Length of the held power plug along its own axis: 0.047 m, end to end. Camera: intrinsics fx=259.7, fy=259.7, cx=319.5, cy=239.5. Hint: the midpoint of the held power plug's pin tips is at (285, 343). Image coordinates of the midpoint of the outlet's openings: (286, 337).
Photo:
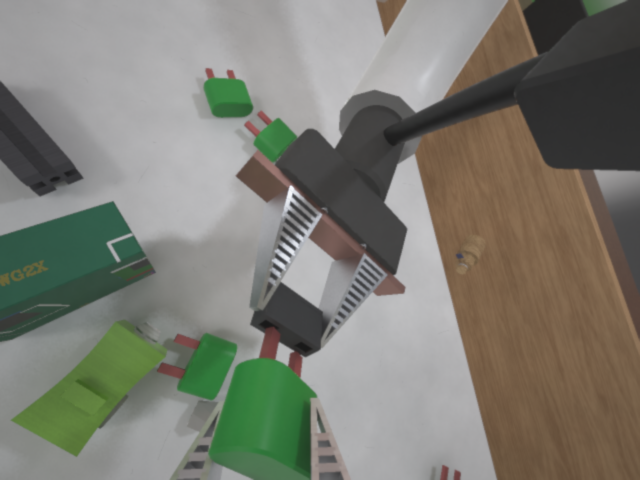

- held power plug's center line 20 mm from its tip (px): (278, 386)
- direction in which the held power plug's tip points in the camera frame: [0.05, -0.60, 0.80]
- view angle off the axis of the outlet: 57°
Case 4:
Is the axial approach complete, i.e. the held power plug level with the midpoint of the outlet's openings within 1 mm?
yes
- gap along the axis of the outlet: 0.5 mm
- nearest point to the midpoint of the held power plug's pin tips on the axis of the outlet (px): (286, 338)
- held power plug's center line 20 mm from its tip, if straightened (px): (277, 385)
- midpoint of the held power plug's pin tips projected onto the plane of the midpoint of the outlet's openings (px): (285, 342)
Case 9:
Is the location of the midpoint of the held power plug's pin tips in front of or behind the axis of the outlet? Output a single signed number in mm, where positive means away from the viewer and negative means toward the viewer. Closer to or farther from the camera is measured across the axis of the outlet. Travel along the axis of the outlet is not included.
+3.9
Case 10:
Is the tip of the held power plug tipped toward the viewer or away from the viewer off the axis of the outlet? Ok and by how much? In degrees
2° toward
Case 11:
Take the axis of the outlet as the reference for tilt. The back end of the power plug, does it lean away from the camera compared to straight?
Yes
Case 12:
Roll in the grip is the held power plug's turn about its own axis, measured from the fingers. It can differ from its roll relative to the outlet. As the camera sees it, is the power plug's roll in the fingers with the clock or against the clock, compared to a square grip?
against the clock
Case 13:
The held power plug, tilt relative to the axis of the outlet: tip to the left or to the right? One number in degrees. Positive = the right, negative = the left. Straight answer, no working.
0
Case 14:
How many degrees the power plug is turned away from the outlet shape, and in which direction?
19° clockwise
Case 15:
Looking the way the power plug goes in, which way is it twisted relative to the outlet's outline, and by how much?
Clockwise, 19°
